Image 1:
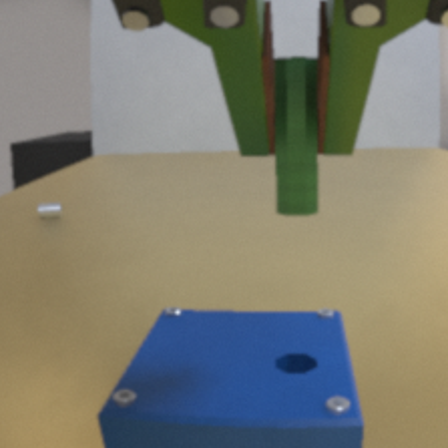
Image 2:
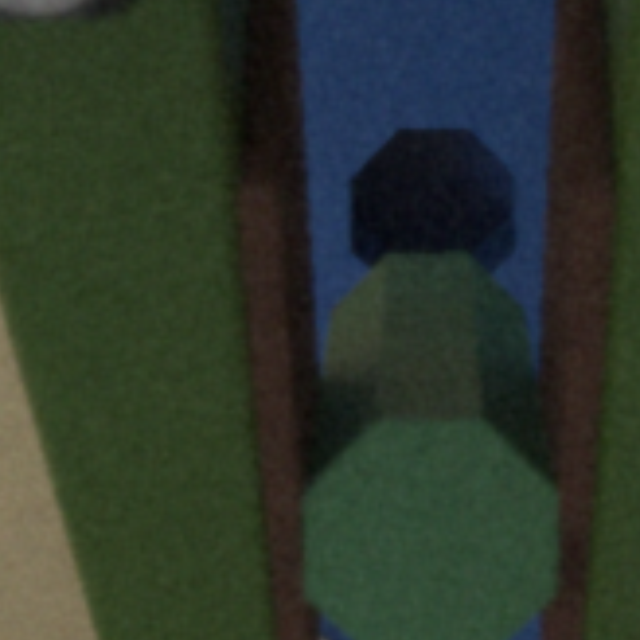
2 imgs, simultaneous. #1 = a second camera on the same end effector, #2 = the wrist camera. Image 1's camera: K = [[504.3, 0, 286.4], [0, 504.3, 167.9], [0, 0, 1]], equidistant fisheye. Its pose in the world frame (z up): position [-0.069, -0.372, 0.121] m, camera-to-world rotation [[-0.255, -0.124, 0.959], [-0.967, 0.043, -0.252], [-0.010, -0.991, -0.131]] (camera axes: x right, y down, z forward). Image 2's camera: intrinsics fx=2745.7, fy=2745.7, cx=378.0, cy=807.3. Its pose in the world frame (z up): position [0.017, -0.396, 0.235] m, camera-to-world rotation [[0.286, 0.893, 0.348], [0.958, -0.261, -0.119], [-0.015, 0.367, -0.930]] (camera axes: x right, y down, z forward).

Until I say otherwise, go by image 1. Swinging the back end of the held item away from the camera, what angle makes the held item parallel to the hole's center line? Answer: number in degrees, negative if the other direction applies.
0.1
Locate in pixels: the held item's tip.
[297, 211]
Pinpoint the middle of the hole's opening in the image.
[296, 363]
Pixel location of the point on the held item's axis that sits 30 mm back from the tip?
[295, 86]
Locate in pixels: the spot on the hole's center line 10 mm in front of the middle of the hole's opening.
[296, 329]
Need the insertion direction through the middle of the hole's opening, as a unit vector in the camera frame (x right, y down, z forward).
[0.01, 0.99, 0.13]
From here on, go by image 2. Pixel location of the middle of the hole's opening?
[433, 214]
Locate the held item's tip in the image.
[427, 349]
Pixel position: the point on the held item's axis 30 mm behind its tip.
[429, 501]
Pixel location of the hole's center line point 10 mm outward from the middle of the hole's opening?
[434, 241]
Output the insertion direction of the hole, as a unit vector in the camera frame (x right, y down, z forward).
[0.02, -0.37, 0.93]
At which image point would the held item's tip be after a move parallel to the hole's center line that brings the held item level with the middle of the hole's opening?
[427, 215]
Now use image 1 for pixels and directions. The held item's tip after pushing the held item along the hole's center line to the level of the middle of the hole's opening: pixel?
[297, 363]
